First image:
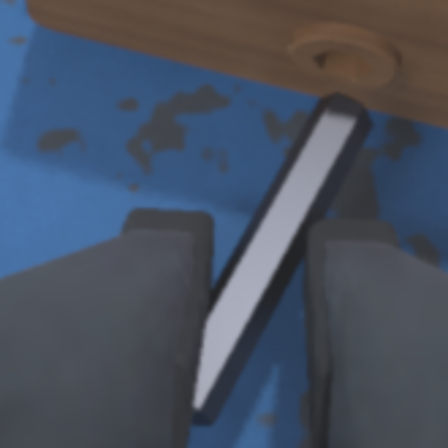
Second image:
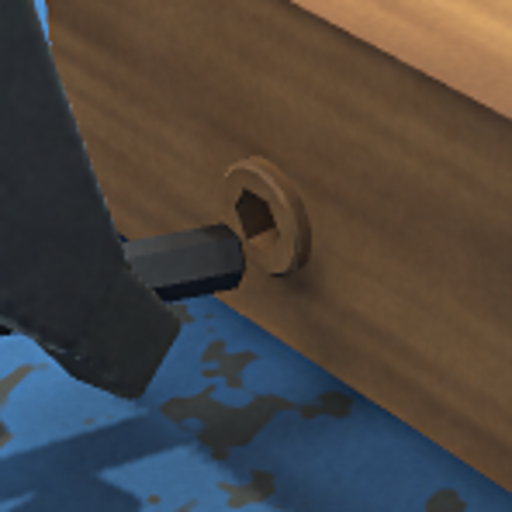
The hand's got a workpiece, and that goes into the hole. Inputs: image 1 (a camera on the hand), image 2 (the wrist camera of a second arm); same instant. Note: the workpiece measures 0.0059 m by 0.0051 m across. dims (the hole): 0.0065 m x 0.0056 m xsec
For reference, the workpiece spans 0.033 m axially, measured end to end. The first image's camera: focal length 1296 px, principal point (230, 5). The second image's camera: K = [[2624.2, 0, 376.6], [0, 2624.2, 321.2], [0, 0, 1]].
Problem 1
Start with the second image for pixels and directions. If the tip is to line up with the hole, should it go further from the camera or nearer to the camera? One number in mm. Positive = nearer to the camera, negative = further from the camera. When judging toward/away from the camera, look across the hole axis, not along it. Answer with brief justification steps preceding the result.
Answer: The second image: tip at (234, 255), hole at (257, 221)
The first image: tip at (348, 108), hole at (343, 64)
Let g be the gap along the axis, d the offset away from the second image's camera, and s the offset downward in the second image
s ≈ 1.8 mm
In the second image it looks 3.1 mm out along the axis: 0.85 g + 0.52 d = 3.1
In the first image it looks 1.4 mm across the axis (right is positive): -0.81 d + 0.59 s = 1.4
Solving: g = 3.9 mm, d = -0.4 mm
Answer: -0.4
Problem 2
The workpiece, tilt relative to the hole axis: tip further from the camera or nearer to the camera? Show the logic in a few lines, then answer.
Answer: If it were straight, the workpiece would be seen about 59° from end-on
It's seen about 68° from end-on
Its tail end leans 68 - 59 = 9° further from the camera, so its tip points nearer to the camera
Answer: nearer
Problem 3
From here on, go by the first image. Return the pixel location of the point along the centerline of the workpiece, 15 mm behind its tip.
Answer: (278, 234)
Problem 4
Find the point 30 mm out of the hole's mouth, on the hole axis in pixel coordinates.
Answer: (276, 367)
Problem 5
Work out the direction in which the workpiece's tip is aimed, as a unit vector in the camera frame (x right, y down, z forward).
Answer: [0.47, -0.74, 0.48]
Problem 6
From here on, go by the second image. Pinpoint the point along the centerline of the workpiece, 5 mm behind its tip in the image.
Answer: (182, 265)
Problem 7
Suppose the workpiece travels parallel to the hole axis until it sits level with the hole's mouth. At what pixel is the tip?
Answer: (268, 238)
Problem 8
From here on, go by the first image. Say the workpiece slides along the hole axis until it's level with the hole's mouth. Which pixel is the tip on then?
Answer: (355, 72)
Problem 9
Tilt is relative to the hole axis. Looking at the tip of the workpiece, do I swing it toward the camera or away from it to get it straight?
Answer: Toward
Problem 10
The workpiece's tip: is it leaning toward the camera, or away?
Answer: away
